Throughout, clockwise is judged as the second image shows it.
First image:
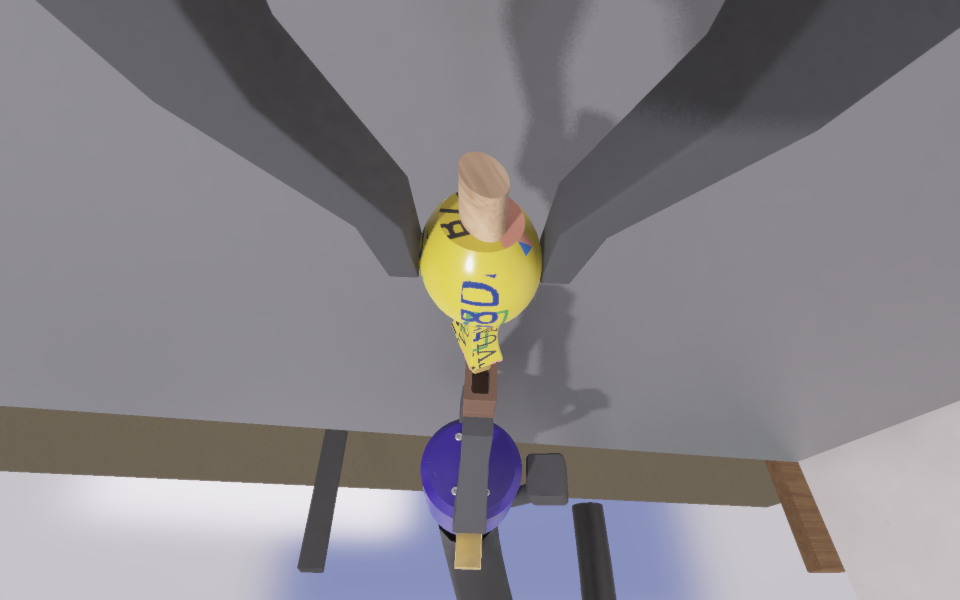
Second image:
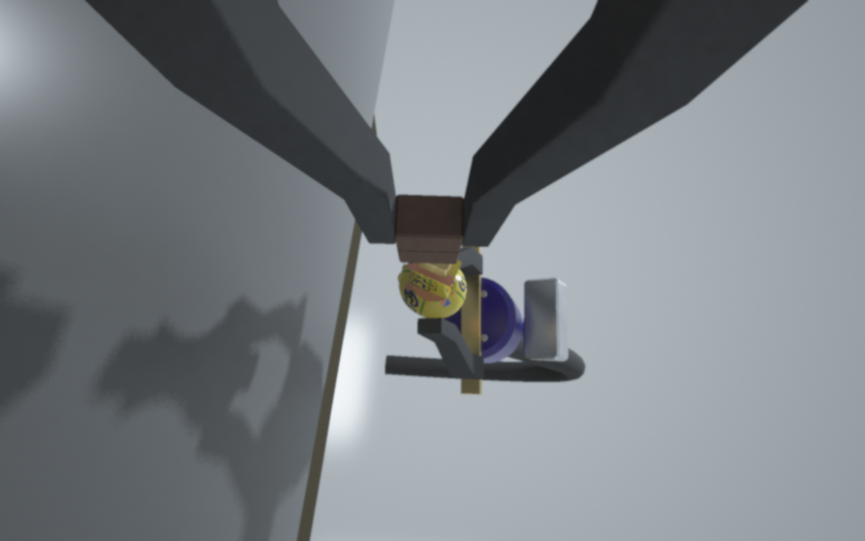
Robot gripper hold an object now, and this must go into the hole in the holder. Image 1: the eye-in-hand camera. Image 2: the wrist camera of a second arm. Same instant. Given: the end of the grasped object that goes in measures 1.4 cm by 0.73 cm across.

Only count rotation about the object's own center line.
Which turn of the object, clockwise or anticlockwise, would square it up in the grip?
anticlockwise
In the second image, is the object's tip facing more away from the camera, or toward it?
toward
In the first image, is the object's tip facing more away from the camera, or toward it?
away
